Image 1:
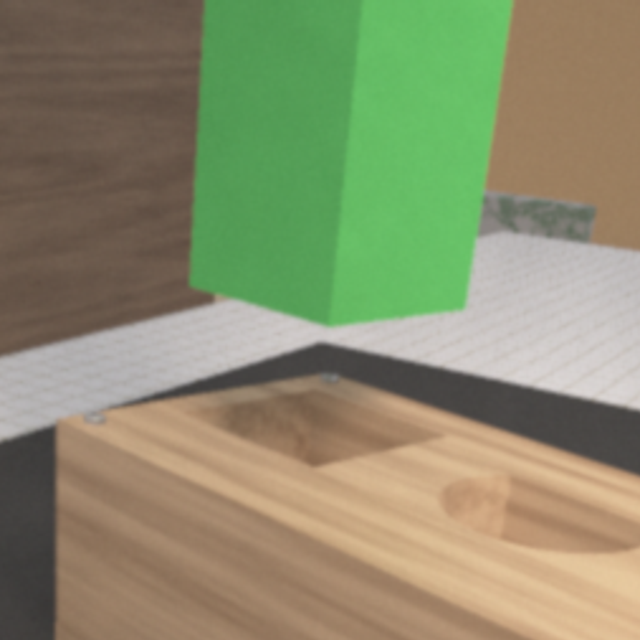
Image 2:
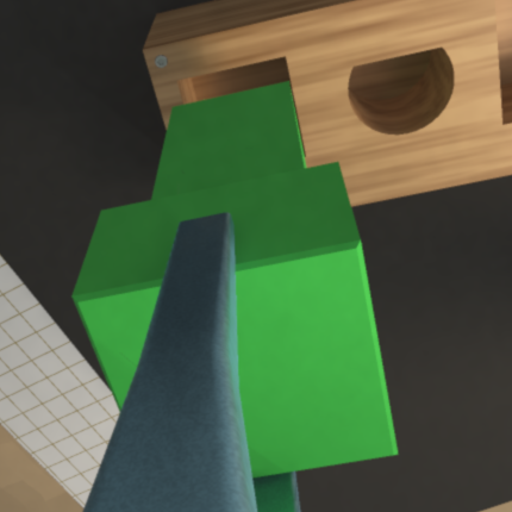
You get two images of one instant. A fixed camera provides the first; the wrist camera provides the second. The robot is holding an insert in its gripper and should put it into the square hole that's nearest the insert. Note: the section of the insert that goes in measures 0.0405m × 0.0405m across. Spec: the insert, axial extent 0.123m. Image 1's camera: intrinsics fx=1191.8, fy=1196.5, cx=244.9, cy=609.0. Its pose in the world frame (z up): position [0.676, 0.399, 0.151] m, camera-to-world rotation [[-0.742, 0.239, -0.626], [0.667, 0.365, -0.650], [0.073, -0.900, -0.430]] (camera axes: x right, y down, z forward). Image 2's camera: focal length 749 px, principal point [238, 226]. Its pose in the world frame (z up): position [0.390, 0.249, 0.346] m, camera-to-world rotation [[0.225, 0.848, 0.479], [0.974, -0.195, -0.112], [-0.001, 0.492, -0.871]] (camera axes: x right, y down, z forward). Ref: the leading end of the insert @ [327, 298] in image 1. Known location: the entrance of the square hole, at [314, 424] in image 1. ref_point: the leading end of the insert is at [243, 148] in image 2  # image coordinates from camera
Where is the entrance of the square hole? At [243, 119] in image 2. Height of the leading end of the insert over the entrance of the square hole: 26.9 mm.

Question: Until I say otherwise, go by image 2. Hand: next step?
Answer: It's lined up and straight, so slide it straight in.
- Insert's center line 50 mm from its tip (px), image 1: [354, 29]
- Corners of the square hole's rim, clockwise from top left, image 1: [180, 412], [314, 389], [449, 436], [314, 467]
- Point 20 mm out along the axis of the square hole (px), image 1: [323, 331]
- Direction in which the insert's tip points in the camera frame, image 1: [-0.07, 0.90, 0.43]
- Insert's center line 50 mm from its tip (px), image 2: [244, 216]
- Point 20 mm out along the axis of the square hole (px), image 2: [243, 140]
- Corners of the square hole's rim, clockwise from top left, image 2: [176, 80], [285, 56], [306, 157], [204, 178]
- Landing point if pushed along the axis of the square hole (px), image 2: [243, 119]
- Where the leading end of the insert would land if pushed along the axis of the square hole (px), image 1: [314, 424]
